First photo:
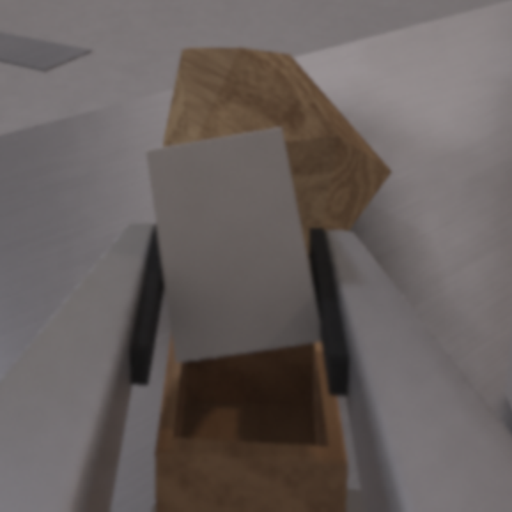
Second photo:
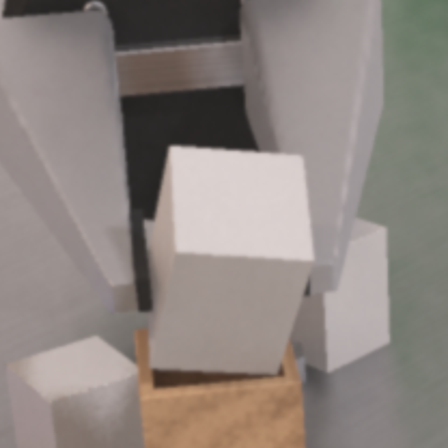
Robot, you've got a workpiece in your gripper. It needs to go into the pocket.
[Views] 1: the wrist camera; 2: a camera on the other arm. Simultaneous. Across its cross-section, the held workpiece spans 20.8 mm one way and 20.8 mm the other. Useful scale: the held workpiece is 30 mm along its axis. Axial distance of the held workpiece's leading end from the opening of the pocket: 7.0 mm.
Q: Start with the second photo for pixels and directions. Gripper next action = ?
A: Tilt the workpiece's back end 12 degrees to the left and 29 degrees away from the viewer, pivoting on its bottom. Shift the workpiece 1.5 mm away from the viewer. Then guide it straight in.

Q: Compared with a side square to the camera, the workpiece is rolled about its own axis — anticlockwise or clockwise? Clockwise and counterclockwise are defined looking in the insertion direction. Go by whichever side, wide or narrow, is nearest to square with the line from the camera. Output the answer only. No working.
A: anticlockwise
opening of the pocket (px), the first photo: [249, 385]
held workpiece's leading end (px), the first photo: [251, 339]
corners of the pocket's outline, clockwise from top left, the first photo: [184, 334], [314, 341], [328, 446], [173, 437]
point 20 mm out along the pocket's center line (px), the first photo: [250, 268]
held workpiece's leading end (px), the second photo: [210, 320]
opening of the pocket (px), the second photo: [214, 354]
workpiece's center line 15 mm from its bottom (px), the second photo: [225, 263]
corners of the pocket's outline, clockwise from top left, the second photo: [148, 333], [271, 320], [285, 376], [153, 389]
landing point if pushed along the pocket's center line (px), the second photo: [213, 358]
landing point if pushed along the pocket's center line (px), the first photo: [251, 378]

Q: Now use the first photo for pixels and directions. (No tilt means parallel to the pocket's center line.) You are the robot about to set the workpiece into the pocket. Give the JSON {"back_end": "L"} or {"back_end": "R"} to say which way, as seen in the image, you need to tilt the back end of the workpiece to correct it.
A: {"back_end": "R"}

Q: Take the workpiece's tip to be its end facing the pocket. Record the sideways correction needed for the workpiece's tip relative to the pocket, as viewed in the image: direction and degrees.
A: Left, 11°
